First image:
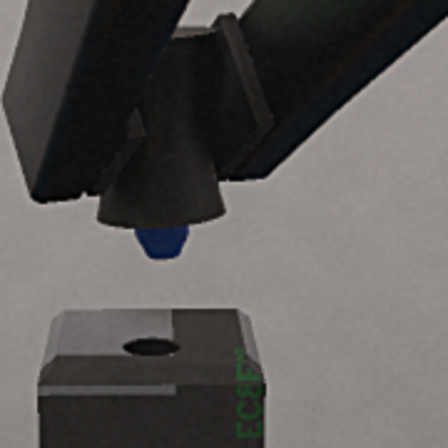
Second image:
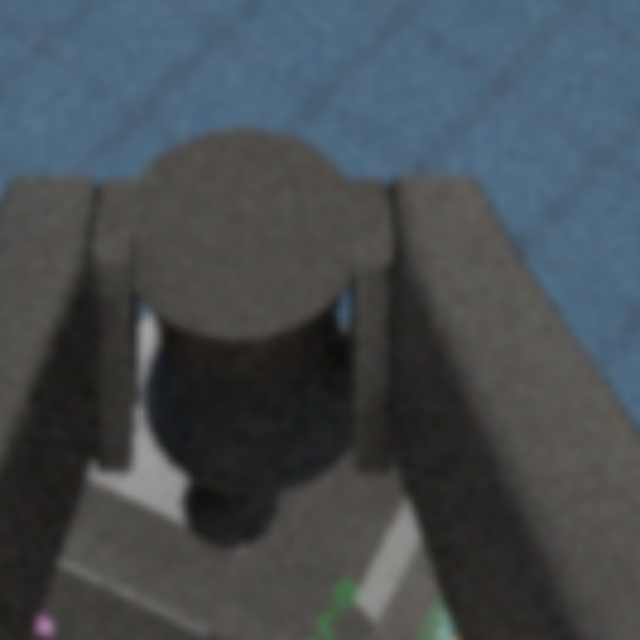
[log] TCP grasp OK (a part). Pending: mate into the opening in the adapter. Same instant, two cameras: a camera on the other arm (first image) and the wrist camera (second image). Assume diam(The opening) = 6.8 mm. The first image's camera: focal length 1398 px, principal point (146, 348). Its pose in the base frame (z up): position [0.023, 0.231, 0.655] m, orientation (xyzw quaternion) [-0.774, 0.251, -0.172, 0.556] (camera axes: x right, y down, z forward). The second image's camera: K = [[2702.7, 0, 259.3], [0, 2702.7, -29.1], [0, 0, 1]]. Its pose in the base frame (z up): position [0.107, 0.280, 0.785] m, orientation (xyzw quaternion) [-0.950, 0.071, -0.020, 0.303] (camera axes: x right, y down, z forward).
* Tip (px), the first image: (163, 255)
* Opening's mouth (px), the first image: (151, 346)
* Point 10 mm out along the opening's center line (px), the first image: (150, 267)
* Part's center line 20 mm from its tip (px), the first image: (153, 88)
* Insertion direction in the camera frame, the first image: [0.01, 0.95, 0.31]
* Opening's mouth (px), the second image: (230, 503)
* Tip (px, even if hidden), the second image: (257, 429)
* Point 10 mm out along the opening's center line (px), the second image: (229, 442)
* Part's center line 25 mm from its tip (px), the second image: (241, 240)
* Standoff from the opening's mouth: 11.0 mm
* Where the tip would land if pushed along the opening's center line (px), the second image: (257, 496)
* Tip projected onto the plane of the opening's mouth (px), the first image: (164, 343)

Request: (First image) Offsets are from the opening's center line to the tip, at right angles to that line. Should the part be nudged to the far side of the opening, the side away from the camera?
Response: No
